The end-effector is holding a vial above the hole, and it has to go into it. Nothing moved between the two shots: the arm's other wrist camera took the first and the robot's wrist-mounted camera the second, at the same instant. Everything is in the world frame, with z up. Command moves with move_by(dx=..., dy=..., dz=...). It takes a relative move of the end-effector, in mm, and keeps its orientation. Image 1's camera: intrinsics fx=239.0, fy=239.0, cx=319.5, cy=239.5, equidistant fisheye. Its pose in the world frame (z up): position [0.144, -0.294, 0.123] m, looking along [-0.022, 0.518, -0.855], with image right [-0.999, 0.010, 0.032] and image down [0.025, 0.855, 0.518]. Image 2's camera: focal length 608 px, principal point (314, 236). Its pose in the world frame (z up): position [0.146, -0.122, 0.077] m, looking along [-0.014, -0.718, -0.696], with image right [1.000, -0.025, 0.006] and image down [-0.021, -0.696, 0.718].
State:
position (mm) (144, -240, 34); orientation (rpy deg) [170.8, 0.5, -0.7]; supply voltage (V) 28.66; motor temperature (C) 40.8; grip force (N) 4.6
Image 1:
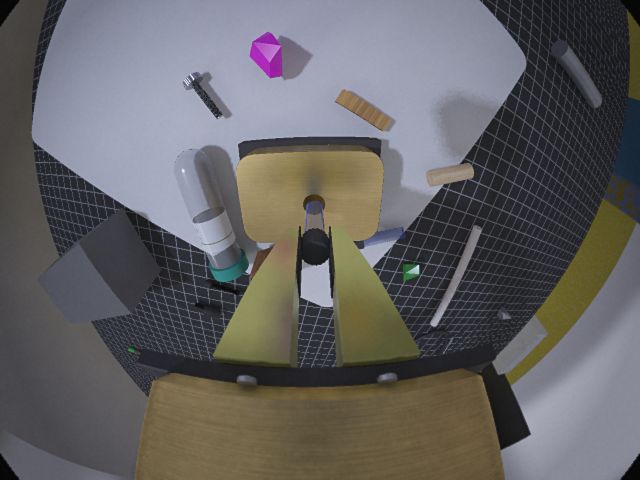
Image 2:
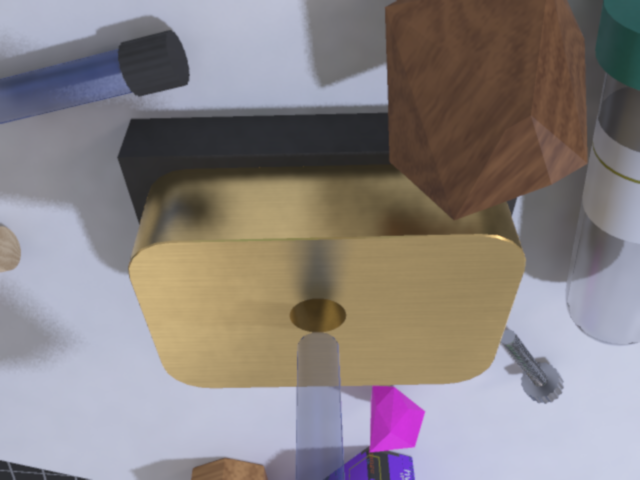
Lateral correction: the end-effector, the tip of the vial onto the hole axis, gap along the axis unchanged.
move_by(dx=0, dy=1, dz=0)
